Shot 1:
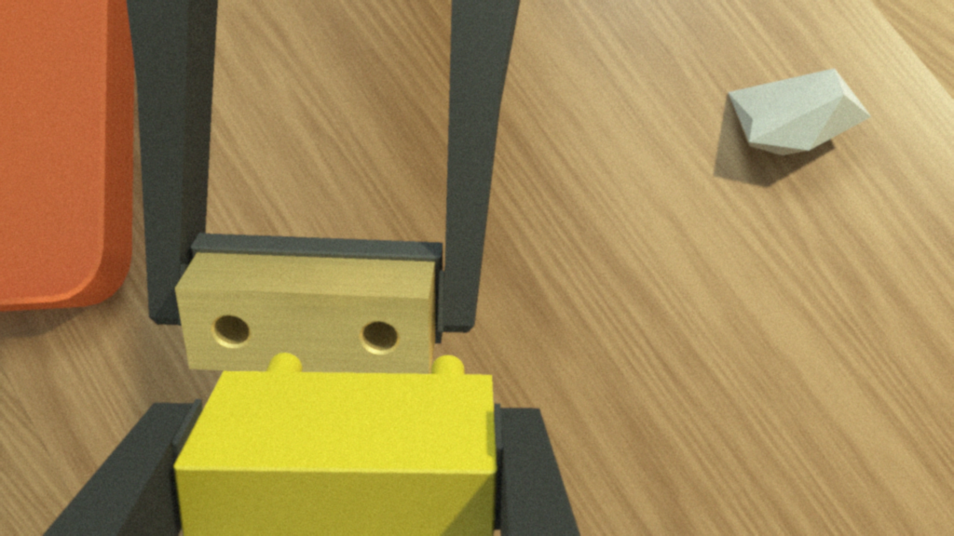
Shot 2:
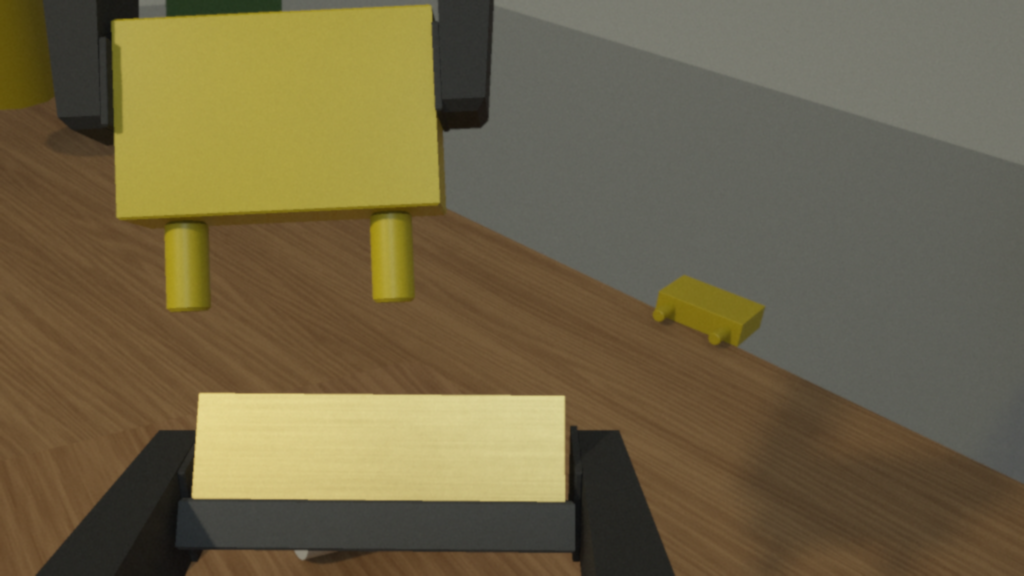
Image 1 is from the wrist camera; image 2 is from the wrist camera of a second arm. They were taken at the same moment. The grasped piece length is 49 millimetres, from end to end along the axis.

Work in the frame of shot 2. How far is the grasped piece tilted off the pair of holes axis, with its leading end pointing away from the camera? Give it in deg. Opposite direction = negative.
8
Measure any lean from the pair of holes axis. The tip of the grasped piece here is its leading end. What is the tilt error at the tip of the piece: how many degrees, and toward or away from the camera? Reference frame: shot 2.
8° away from the camera
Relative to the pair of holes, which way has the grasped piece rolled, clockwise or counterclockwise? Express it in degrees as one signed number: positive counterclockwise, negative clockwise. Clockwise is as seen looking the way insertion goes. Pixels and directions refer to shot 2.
0
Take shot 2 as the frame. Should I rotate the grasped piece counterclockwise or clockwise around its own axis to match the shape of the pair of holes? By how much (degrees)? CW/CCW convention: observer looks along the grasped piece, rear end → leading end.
0°
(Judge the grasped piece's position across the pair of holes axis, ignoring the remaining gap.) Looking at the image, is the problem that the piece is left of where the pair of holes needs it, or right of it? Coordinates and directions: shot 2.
It's left of it.
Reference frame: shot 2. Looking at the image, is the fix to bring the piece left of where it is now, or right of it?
The fix is to bring it right.
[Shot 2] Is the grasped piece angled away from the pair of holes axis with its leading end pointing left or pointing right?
right
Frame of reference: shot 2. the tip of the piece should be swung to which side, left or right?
left
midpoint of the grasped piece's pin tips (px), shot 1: (367, 367)
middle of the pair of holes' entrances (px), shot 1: (305, 334)
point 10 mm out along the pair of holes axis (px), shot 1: (295, 360)
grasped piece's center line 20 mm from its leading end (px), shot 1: (356, 415)
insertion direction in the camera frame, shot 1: [0.05, -0.51, 0.86]
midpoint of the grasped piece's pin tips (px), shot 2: (291, 306)
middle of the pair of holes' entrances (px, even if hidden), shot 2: (391, 401)
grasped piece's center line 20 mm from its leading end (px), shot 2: (287, 190)
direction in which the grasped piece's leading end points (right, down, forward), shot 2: [0.05, 1.00, -0.05]
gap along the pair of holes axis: 0.016 m
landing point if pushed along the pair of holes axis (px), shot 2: (286, 398)
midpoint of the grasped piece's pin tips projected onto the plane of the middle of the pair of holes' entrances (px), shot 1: (377, 326)
